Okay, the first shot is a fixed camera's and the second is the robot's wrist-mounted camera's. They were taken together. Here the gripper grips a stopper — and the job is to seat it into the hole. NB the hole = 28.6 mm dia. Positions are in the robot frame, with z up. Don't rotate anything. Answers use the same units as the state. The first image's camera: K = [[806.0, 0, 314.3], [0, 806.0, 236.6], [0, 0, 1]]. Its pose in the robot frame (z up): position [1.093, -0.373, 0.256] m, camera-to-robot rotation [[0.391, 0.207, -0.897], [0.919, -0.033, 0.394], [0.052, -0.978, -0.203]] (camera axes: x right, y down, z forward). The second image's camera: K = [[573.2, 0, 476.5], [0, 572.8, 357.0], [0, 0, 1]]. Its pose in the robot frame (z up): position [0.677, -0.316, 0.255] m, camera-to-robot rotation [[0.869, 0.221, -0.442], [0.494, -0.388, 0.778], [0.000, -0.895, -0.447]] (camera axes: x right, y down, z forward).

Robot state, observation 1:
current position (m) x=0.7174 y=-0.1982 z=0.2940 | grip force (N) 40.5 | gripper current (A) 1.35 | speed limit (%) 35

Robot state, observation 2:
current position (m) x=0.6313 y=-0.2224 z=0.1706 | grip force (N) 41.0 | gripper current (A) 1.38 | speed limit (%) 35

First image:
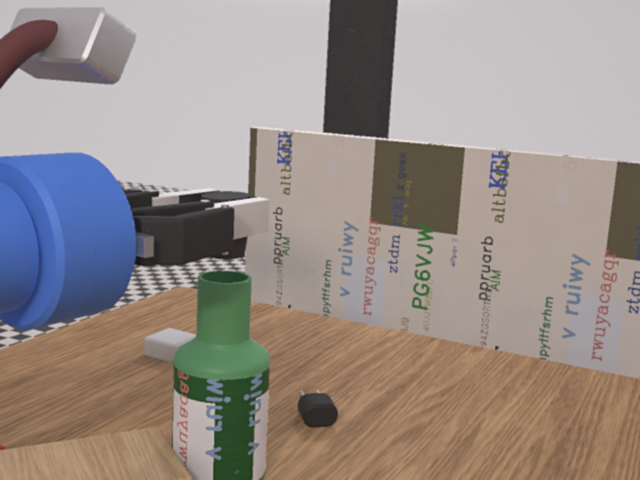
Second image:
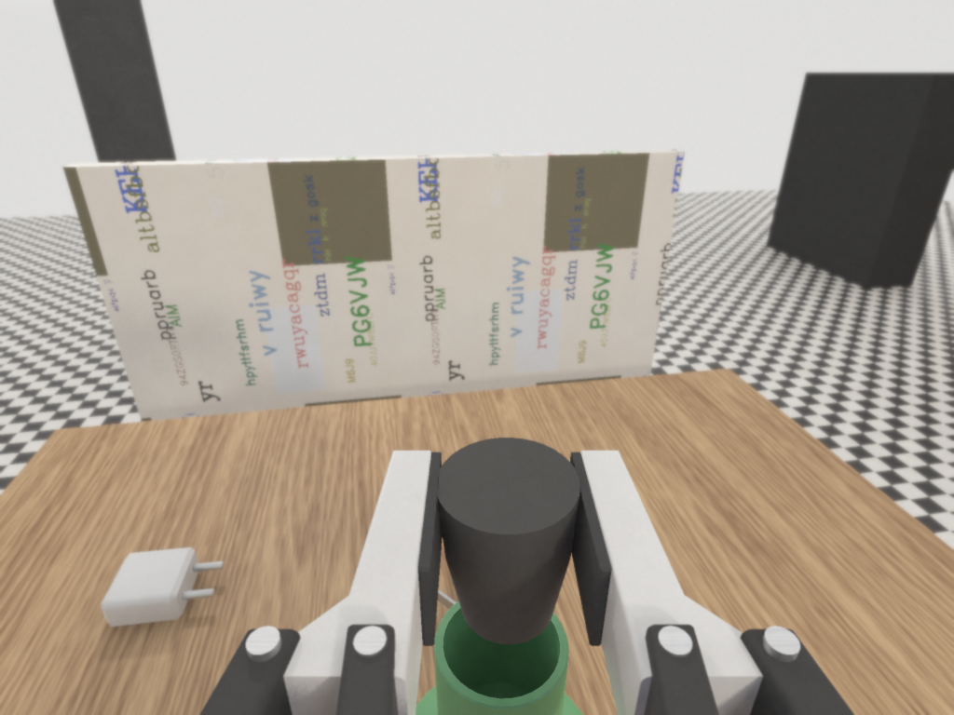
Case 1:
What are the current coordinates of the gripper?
x=0.6313 y=-0.2224 z=0.1706
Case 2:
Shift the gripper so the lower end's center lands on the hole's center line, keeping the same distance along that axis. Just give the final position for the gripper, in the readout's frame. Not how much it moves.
x=0.6303 y=-0.2230 z=0.1706
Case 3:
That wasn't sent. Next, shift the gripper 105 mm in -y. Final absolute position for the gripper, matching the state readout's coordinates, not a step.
x=0.6313 y=-0.3274 z=0.1706
